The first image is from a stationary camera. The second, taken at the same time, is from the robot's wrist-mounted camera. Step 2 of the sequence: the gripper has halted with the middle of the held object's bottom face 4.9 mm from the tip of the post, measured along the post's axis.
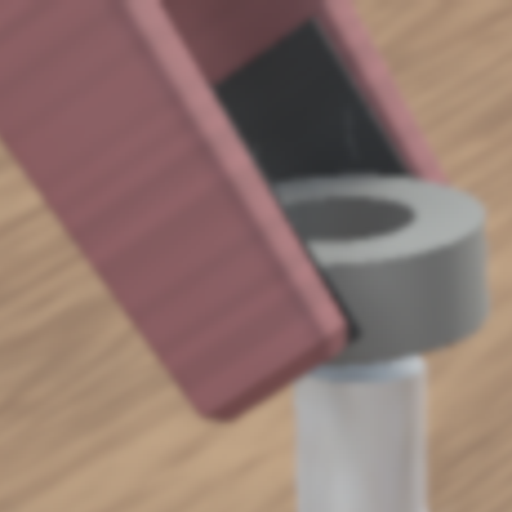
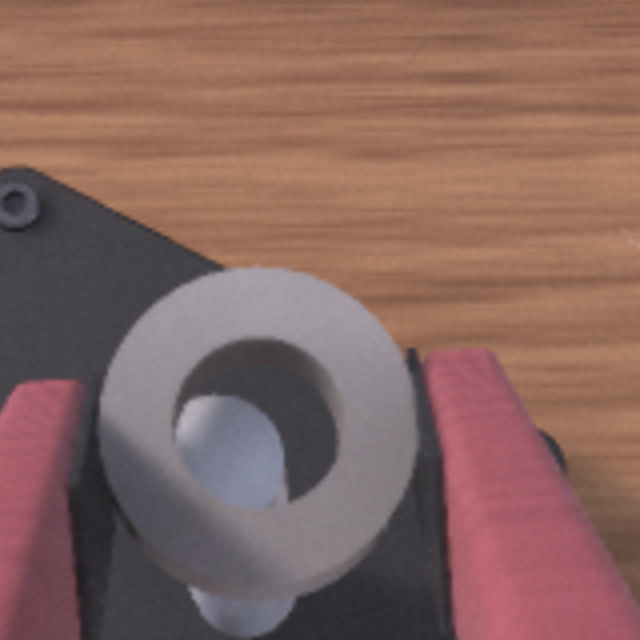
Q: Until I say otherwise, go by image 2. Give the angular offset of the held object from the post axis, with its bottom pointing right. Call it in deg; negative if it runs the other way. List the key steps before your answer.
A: Bottom at (257, 445)
10 mm back along its center line: (259, 418)
If it were straight, that would be at (252, 415)
The difference has a component of 6.8 px right
At about 12.63 px/mm, that's 6.8 / 12.63 = 0.5 mm
Its tail end leans asin(0.5 / 10) = 3° that way, so its bottom points left
So: -3

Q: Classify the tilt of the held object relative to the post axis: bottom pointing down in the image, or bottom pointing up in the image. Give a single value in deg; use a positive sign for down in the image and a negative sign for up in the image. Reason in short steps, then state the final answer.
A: Bottom at (257, 445)
10 mm back along its center line: (259, 418)
If it were straight, that would be at (252, 415)
The difference has a component of 2.7 px down in the image
At about 12.5 px/mm, that's 2.7 / 12.5 = 0.2 mm
Its tail end leans asin(0.2 / 10) = 1° that way, so its bottom points up in the image
So: -1

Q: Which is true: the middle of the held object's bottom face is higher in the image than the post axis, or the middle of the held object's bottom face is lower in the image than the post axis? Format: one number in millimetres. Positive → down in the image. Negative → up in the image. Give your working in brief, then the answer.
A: Bottom at (257, 445), post at (216, 461)
Gap along the axis ≈ 4.9 mm
Pushed straight on, it lands at (259, 458)
Its miss has a component of 3.3 px up in the image
Scale that way ≈ 11.66 px/mm
Offset = 3.3 / 11.66 = 0.3 mm
So: -0.3

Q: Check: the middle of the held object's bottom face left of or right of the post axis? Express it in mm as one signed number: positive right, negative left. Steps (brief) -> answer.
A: Bottom at (257, 445), post at (216, 461)
Gap along the axis ≈ 4.9 mm
Pushed straight on, it lands at (259, 458)
Its miss has a component of 43.1 px right
Scale that way ≈ 11.67 px/mm
Offset = 43.1 / 11.67 = 3.7 mm
So: 3.7

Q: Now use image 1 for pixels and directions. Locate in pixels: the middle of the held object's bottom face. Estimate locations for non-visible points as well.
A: (344, 320)

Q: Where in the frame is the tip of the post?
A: (359, 365)

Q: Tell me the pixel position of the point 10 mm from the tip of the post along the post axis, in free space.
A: (357, 251)

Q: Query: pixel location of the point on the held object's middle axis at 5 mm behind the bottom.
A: (340, 263)

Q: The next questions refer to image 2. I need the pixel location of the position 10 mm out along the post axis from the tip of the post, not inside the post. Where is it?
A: (209, 434)

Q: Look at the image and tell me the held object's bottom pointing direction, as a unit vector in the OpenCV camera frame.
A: [-0.03, 0.40, 0.91]

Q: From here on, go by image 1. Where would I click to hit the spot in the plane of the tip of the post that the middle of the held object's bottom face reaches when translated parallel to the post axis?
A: (345, 376)

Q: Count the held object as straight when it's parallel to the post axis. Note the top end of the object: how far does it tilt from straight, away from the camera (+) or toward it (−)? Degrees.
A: -2°

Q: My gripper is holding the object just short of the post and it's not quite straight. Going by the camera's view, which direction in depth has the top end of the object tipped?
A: Toward the camera

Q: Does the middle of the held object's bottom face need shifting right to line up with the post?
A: yes
